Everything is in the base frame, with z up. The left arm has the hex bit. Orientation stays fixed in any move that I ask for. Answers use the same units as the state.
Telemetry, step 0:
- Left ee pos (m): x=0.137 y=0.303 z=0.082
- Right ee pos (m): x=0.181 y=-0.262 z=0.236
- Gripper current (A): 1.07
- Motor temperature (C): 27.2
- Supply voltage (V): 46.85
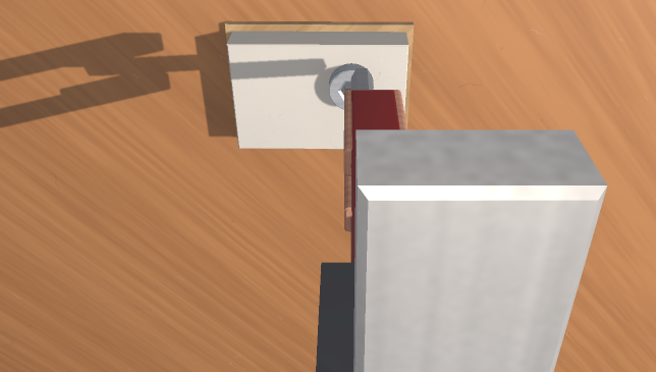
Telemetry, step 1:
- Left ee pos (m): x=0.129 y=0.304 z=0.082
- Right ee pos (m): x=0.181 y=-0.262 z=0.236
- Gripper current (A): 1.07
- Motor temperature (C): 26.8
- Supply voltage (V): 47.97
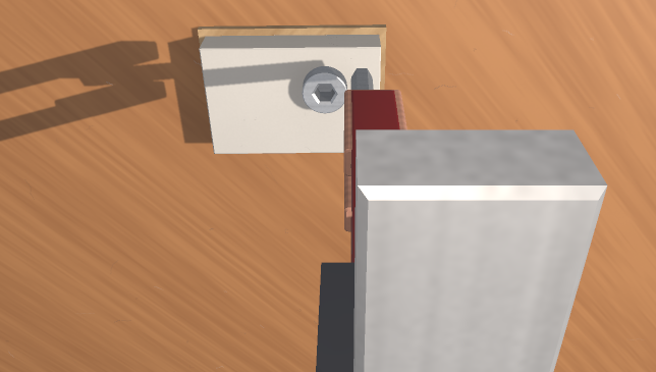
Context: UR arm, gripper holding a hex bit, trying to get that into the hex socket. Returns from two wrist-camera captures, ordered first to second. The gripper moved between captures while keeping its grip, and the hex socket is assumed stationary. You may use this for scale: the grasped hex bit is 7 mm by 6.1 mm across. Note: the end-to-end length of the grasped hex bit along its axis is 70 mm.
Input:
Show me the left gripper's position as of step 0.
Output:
x=0.137 y=0.303 z=0.082
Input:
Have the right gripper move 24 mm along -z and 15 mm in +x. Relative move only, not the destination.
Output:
x=0.015 y=0.000 z=-0.024
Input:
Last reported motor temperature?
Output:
26.8 C
